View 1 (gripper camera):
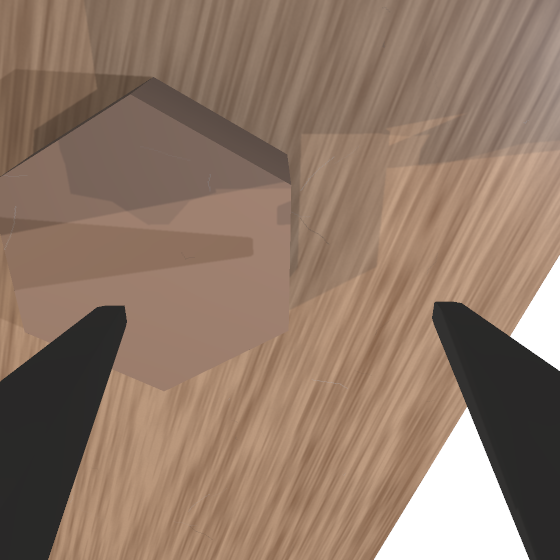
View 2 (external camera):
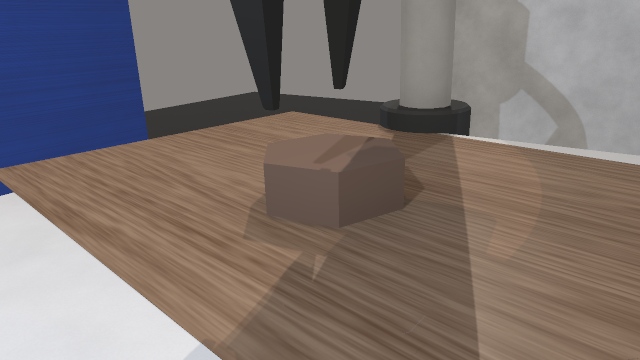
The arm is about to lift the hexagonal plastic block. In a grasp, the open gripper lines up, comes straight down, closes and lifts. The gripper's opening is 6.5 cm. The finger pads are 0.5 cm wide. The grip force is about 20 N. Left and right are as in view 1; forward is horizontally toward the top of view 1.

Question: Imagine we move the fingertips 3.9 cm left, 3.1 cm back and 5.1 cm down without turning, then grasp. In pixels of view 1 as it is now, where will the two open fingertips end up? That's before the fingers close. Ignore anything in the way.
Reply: (50, 315) and (255, 313)

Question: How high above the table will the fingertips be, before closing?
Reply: 1.4 cm

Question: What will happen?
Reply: A finger hits the hexagonal plastic block on the way in.

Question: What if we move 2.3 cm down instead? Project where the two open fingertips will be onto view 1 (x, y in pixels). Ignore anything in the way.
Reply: (146, 265) and (408, 263)

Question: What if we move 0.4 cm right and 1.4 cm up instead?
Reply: (129, 351) and (472, 347)

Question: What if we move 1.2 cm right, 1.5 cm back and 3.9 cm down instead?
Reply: (205, 286) and (431, 284)
